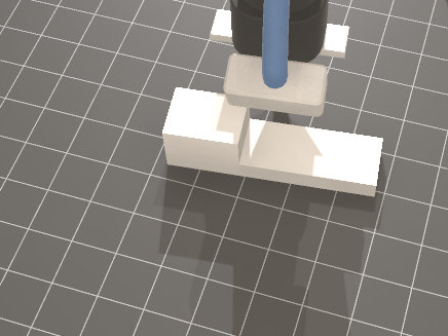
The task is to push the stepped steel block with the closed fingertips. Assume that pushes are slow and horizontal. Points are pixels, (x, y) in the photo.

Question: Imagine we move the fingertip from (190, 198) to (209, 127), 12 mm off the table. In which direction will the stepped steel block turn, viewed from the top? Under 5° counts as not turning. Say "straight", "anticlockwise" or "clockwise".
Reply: clockwise
